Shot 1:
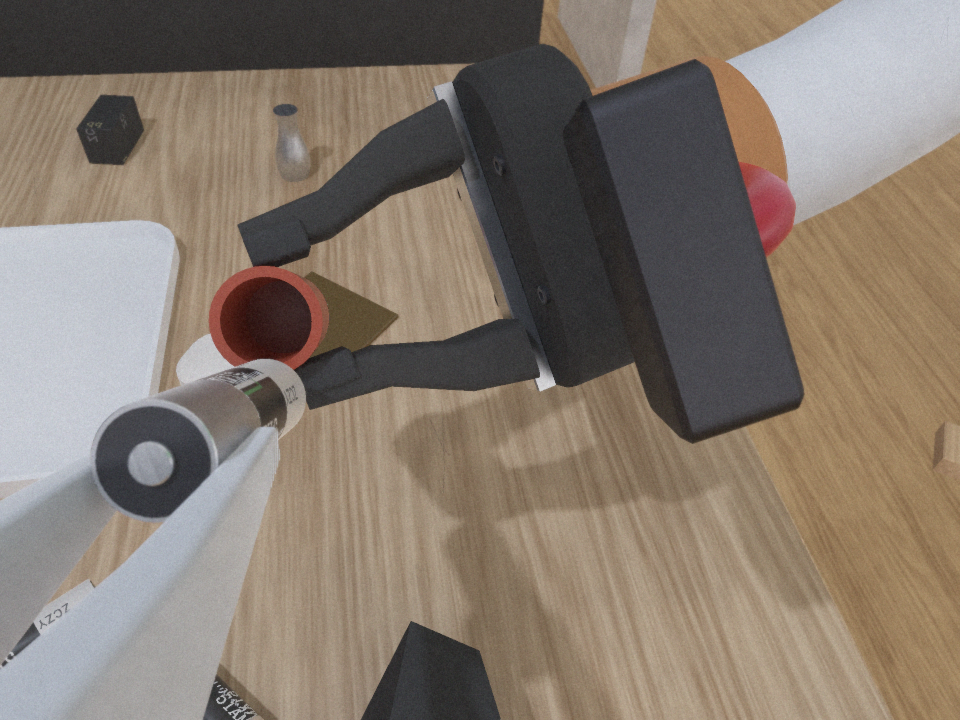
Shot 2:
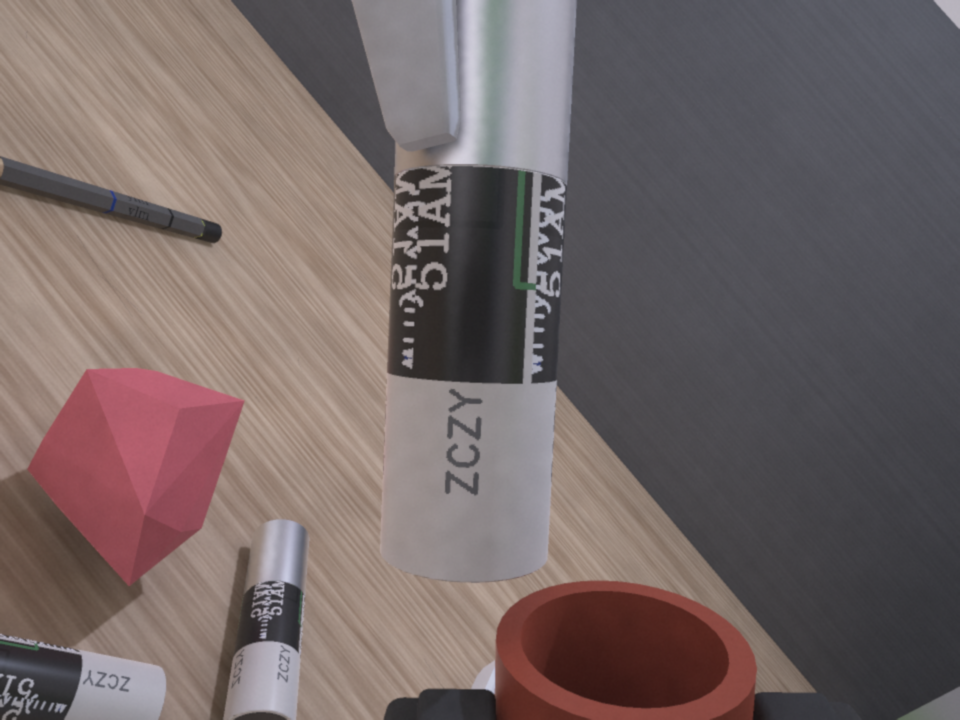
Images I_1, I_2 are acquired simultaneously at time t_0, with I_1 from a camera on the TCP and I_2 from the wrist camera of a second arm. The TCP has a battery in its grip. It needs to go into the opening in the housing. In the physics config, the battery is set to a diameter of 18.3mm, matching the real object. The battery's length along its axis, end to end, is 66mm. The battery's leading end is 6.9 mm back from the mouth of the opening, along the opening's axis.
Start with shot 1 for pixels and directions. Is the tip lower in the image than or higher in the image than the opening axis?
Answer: Lower
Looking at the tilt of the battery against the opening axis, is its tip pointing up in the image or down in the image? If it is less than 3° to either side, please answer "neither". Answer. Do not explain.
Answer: neither
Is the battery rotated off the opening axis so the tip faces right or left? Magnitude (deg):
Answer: Right, 7°
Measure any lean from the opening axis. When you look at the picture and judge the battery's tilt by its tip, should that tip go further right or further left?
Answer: The tip should go further left.
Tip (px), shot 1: [266, 398]
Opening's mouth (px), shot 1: [266, 321]
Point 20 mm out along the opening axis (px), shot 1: [254, 324]
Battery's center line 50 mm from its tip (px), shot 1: [189, 441]
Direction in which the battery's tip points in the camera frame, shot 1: [-0.03, -0.09, 1.00]
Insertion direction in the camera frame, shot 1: [-0.16, -0.08, 0.98]
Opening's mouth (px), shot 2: [622, 641]
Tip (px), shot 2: [463, 554]
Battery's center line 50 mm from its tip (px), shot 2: [484, 90]
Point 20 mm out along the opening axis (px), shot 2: [631, 457]
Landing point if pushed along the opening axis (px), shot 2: [463, 612]
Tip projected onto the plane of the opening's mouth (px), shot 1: [270, 394]
